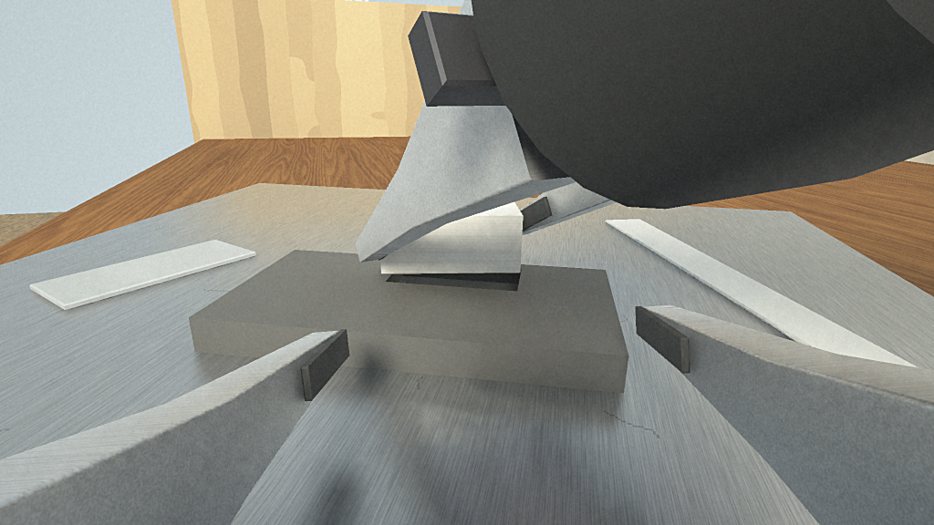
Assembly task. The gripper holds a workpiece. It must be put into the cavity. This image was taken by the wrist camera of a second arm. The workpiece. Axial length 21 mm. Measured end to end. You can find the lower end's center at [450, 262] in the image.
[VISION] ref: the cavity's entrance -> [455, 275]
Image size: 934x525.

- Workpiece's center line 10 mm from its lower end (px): [450, 236]
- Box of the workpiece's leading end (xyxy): [381, 252, 520, 274]
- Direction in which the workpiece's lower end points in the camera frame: [-0.01, 0.94, 0.34]

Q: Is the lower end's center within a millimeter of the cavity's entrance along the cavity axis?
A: No
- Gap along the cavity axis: 7.5 mm
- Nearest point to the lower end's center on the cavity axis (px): [456, 256]
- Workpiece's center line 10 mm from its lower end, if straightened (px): [450, 236]
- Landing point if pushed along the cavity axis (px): [450, 282]

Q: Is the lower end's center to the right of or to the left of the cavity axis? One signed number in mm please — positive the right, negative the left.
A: -2.0

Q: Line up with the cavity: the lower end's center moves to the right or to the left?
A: Right

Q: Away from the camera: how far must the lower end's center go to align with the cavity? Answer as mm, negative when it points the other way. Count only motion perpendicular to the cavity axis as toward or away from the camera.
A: 7.4

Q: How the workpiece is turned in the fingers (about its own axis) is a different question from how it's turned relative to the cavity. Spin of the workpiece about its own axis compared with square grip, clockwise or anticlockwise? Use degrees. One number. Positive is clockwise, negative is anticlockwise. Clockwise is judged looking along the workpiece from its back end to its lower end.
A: 28.0

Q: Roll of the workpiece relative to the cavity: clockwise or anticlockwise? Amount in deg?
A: 12.2 degrees anticlockwise

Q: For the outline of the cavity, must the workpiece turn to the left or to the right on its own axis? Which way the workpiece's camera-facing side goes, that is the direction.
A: Left
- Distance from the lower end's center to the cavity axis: 7.7 mm
